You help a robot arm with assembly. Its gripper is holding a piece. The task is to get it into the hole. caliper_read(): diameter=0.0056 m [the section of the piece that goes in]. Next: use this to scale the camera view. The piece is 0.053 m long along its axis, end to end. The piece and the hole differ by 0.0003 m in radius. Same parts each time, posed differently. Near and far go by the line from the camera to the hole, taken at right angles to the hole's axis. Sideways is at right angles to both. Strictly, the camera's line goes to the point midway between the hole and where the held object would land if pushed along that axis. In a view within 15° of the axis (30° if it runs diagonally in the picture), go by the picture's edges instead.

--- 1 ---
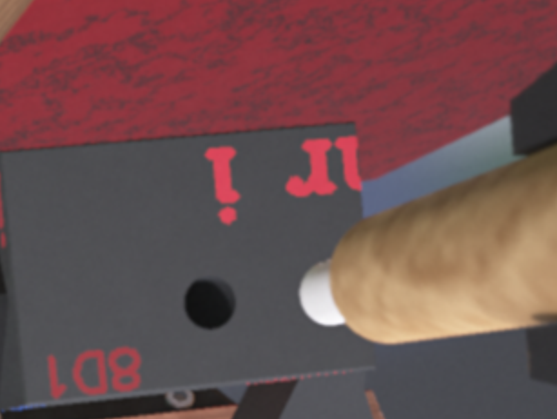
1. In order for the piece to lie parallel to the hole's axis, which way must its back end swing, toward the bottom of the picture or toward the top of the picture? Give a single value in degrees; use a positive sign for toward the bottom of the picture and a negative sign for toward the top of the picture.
-1
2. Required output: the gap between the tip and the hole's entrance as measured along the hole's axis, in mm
28

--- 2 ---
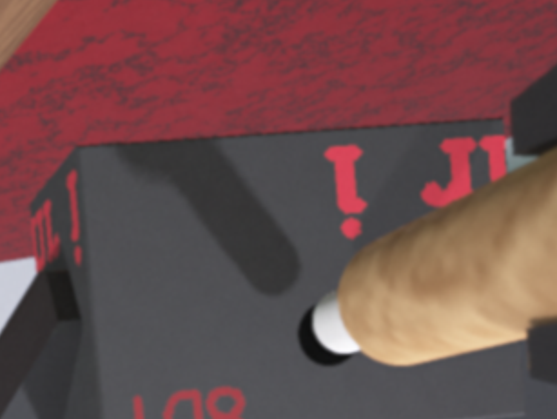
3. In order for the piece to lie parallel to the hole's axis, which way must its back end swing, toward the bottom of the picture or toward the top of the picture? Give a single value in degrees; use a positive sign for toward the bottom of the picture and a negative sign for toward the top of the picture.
2
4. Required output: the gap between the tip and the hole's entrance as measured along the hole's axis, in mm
5

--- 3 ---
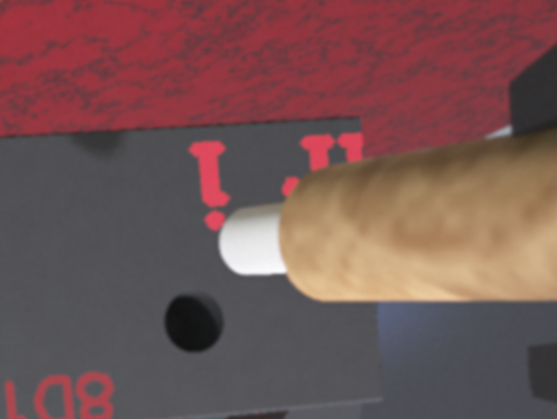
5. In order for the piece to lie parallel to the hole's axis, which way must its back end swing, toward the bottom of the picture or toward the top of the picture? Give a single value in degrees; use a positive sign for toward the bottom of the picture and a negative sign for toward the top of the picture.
-12
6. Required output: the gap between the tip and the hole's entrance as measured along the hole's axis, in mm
12

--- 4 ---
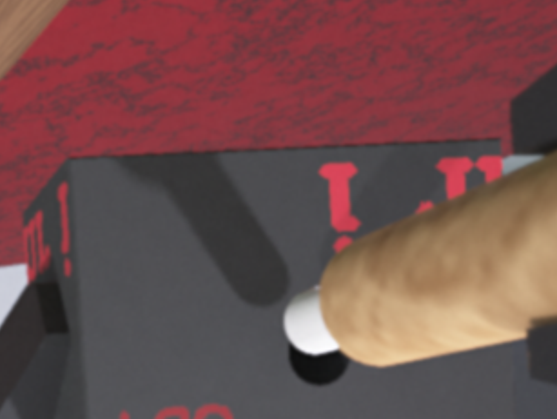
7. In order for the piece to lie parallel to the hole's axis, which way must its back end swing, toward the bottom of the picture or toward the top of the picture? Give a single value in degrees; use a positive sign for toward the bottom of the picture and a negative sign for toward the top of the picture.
1
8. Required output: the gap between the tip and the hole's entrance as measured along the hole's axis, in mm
4
